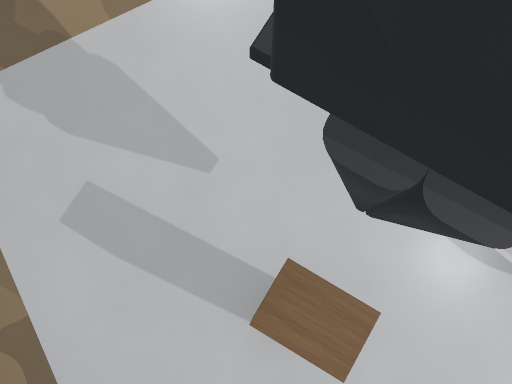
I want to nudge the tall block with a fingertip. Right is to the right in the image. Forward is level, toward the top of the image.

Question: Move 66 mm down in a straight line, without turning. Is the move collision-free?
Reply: Yes.
